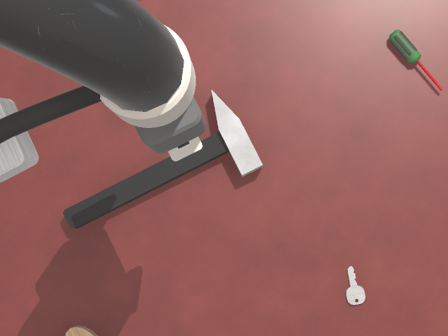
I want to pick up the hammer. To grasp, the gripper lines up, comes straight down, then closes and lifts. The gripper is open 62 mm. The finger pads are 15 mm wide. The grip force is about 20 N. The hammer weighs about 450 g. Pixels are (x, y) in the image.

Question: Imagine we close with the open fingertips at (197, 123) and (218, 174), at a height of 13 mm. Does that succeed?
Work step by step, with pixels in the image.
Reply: Way in: clear.
The fingers overlap it by 6 mm from their tips.
Width at the pads: 23 mm
Once gripped, the pads press on it about 5° from head-on.
Weight: about 450 g
Center of mass: (225, 143), 21 mm horizontally from the middle of where it's gripped
The pads can hold that.
Answer: Yes.
